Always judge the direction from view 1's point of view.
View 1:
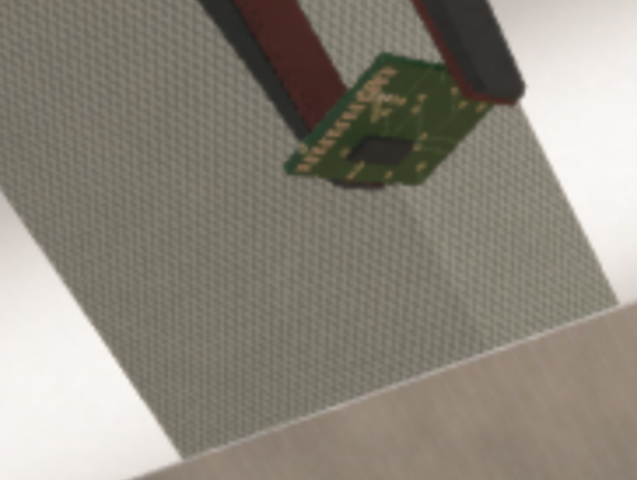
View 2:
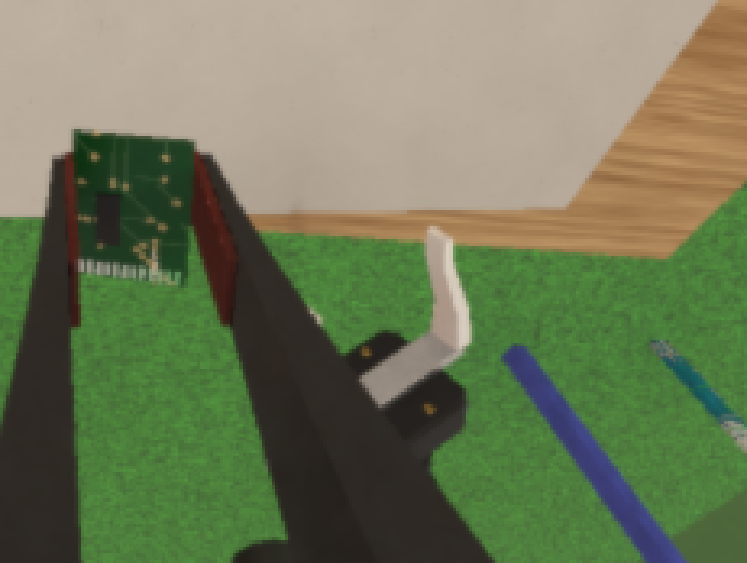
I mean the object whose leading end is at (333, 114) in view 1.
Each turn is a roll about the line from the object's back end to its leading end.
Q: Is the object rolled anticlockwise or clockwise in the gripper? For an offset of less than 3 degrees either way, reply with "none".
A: Anticlockwise
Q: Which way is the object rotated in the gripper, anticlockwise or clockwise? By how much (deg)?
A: Anticlockwise, 11 degrees
